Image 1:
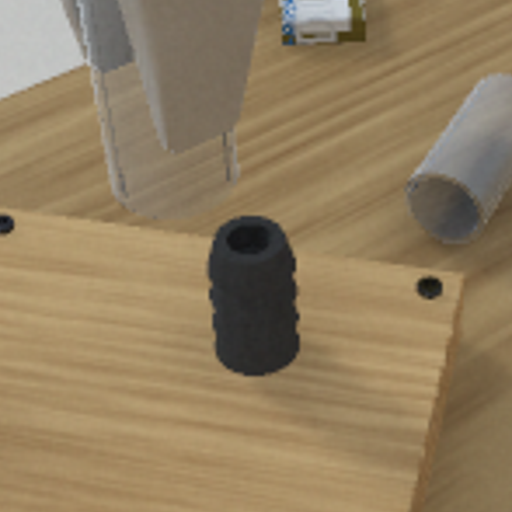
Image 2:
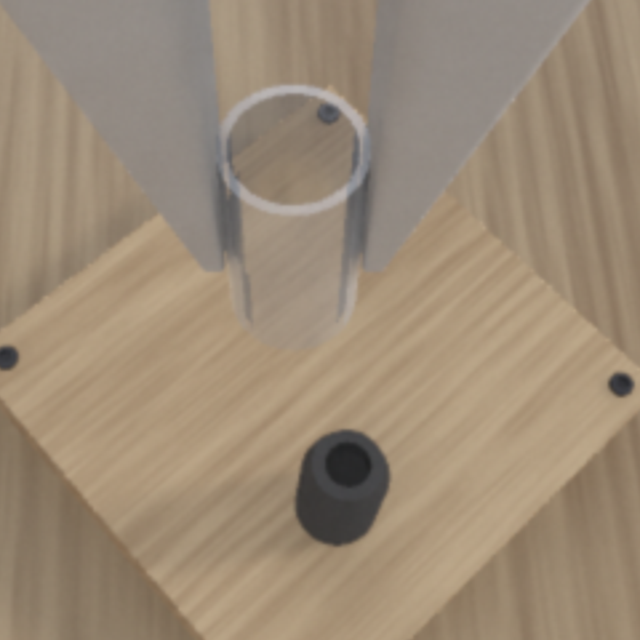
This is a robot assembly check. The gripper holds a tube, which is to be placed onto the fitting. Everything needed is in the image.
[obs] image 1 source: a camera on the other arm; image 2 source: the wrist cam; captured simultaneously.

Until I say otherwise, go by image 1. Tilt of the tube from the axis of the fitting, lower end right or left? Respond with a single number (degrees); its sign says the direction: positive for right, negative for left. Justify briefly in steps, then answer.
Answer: Lower end at (174, 176)
10 mm back along its center line: (167, 121)
If it were straight, that would be at (167, 119)
The difference has a component of 0.5 px left
At about 7.53 px/mm, that's 0.5 / 7.53 = 0.1 mm
Its upper end leans asin(0.1 / 10) = 1° that way, so its lower end points right
Answer: 1
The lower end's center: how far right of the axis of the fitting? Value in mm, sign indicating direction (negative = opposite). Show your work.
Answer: Lower end at (174, 176), fitting at (249, 239)
Gap along the axis ≈ 27.9 mm
Pushed straight on, it lands at (191, 317)
Its miss has a component of 65.0 px left
Scale that way ≈ 6.42 px/mm
Offset = 65.0 / 6.42 = 10.1 mm
Answer: -10.1
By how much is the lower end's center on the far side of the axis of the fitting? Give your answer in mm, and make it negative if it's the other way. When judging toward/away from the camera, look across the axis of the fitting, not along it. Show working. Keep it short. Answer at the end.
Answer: Image 1: lower end at (174, 176), fitting at (249, 239)
Image 2: lower end at (293, 293), fitting at (348, 464)
Let g be the gap along the axis, d the offset away from image 1's camera, and s the offset to the right in image 1
s ≈ -10.1 mm
In image 1 it looks 9.4 mm out along the axis: 0.74 g + 0.67 d + 0.02 s = 9.4
In image 2 it looks -14.4 mm across the axis (right is positive): 0.99 d - 0.17 s = -14.4
Solving: g = 27.7 mm, d = -16.3 mm
Answer: -16.3
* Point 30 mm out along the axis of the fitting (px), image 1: (237, 88)
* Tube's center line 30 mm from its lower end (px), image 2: (293, 180)
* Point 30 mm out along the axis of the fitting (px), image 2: (367, 400)
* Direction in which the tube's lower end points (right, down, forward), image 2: [0.00, 0.47, 0.88]
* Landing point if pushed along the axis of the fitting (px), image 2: (285, 365)
